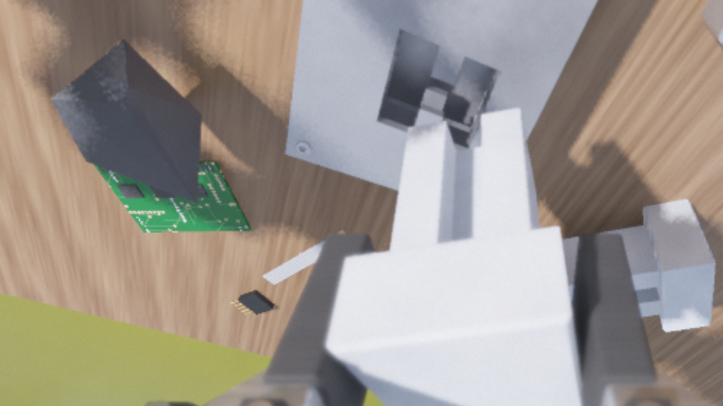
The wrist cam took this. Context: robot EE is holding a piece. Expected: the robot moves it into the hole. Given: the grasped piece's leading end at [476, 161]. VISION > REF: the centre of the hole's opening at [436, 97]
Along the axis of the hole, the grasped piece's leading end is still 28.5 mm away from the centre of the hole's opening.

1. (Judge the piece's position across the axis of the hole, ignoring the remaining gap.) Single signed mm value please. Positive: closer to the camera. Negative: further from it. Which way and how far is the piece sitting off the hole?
-2.0
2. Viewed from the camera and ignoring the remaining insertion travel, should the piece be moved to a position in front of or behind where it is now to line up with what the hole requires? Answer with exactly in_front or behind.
in_front
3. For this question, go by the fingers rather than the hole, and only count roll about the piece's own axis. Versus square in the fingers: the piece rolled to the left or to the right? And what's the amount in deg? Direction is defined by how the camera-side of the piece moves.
left, 10°
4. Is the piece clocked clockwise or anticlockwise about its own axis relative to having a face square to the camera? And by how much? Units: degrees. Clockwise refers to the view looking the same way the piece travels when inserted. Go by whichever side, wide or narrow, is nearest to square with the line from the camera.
anticlockwise, 14°
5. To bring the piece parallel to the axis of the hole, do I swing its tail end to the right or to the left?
left
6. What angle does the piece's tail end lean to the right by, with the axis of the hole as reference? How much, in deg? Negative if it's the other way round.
3
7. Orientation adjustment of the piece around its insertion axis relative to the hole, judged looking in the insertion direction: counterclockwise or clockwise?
clockwise
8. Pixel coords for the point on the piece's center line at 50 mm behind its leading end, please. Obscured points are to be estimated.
[475, 310]
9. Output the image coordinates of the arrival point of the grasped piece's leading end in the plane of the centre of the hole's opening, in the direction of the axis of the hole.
[481, 112]
